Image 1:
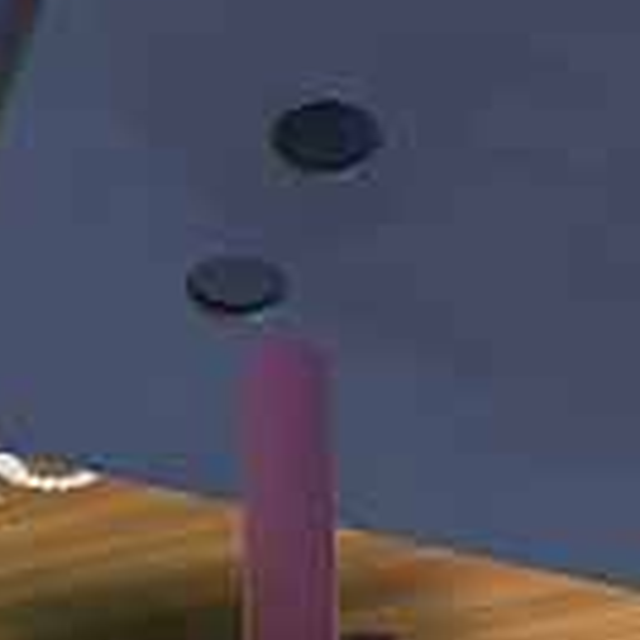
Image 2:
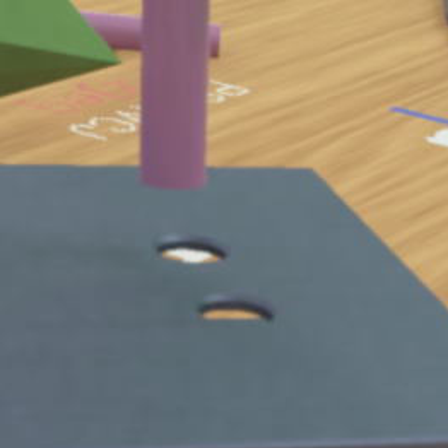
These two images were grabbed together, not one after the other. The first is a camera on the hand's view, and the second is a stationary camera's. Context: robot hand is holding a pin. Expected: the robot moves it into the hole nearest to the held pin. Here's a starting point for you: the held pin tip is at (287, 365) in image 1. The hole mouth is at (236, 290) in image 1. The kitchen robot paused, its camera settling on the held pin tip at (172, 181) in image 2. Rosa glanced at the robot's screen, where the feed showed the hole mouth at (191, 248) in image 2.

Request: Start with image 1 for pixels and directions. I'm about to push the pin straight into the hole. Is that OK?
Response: Not yet. Swing the pin's tail end 5.3° closer to the camera, pivoting on its tip. Shift the pin 4 mm left and 1 mm farther from the camera. Then push it straight in.
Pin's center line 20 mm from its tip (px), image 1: (289, 585)
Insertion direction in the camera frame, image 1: [-0.01, -0.90, 0.44]
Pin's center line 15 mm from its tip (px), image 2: (175, 44)
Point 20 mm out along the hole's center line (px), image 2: (206, 74)
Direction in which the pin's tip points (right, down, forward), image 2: [-0.06, 0.95, 0.32]
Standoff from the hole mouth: 9 mm
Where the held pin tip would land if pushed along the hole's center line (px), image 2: (166, 255)
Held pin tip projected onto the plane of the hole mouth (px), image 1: (286, 282)
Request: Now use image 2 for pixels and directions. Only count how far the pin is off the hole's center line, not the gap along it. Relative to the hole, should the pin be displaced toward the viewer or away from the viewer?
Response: Away from the viewer
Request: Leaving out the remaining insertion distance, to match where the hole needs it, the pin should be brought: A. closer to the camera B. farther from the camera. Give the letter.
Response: B
